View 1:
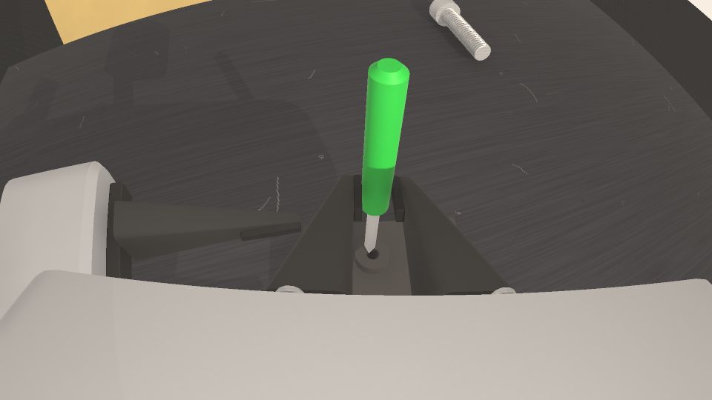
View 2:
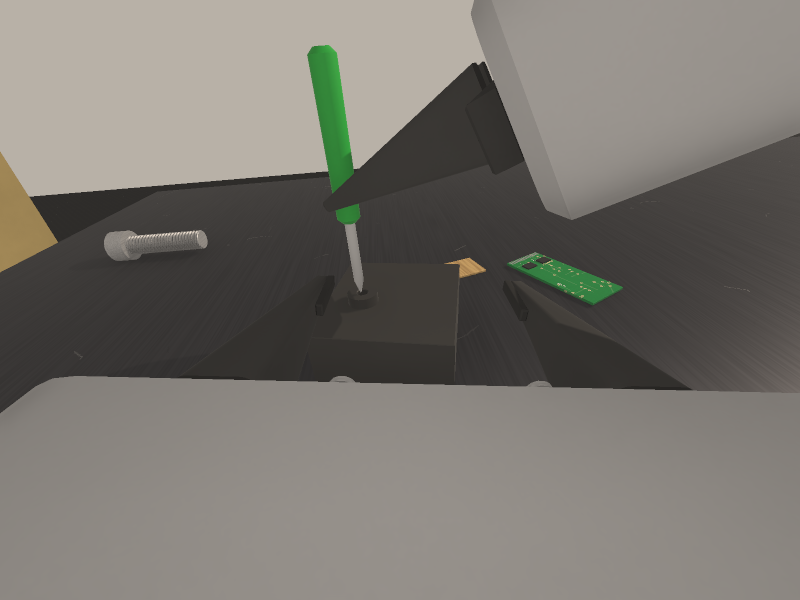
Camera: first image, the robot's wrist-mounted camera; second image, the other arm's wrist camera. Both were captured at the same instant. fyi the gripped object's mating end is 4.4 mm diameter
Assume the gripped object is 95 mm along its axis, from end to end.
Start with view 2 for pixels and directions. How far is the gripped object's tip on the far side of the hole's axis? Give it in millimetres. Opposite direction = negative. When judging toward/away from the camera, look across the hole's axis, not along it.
-1
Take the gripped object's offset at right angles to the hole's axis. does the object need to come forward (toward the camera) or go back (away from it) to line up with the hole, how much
back, 1 mm
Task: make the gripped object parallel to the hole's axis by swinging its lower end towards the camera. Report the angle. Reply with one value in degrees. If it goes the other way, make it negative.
1
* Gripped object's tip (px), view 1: (369, 252)
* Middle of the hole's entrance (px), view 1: (372, 253)
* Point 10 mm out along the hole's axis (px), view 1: (374, 242)
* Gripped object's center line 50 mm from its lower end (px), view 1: (377, 180)
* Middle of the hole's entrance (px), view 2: (362, 292)
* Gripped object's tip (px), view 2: (360, 291)
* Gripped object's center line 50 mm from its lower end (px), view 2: (343, 185)
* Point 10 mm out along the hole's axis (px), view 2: (359, 273)
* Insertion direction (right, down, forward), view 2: [0.06, 0.84, 0.53]
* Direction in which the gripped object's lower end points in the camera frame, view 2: [0.07, 0.83, 0.55]
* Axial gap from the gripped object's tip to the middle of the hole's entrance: 1 mm
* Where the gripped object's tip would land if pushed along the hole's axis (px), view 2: (361, 293)
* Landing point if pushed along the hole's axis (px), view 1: (368, 253)
